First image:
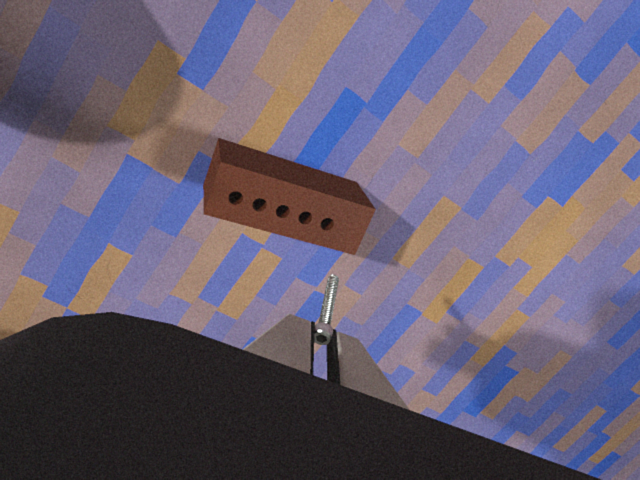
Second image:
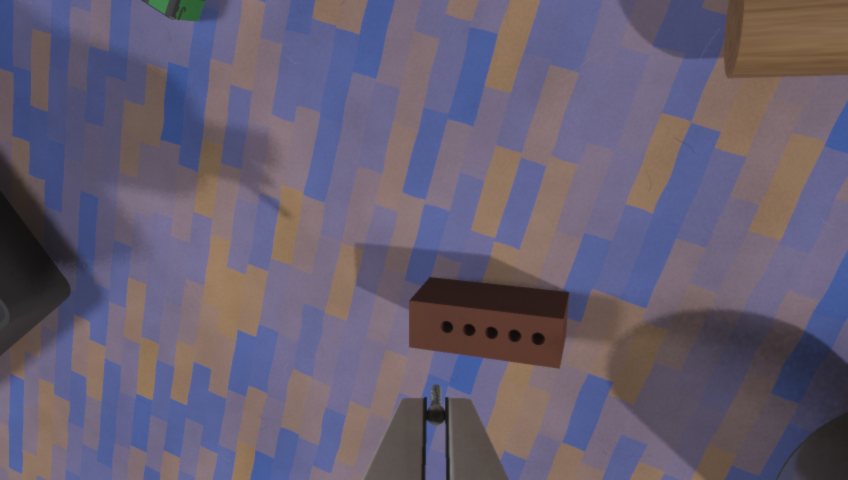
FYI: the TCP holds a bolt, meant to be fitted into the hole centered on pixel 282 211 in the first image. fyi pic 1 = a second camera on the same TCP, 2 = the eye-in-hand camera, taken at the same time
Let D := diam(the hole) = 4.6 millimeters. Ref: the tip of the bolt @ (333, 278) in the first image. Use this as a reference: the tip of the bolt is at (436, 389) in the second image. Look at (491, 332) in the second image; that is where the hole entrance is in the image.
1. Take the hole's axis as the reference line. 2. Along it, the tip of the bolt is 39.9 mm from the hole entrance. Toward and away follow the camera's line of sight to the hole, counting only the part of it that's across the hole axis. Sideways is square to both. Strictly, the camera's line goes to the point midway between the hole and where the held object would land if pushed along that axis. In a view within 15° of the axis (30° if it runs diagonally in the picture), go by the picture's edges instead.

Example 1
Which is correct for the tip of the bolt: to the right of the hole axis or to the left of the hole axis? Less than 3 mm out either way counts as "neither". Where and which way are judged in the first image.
right
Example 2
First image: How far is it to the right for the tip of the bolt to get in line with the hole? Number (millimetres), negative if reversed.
-7
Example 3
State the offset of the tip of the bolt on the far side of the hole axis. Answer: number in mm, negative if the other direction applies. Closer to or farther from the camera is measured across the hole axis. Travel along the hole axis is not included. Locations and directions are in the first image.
4
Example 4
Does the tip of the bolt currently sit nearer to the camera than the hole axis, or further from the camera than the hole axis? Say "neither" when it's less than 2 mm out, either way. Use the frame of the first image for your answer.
further
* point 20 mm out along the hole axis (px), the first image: (291, 239)
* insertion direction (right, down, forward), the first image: [-0.19, -0.45, 0.87]
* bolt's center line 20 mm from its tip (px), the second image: (436, 413)
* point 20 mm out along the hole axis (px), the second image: (479, 359)
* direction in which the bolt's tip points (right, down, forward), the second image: [0.02, -0.07, 1.00]
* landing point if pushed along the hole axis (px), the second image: (467, 332)
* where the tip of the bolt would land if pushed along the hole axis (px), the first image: (307, 215)
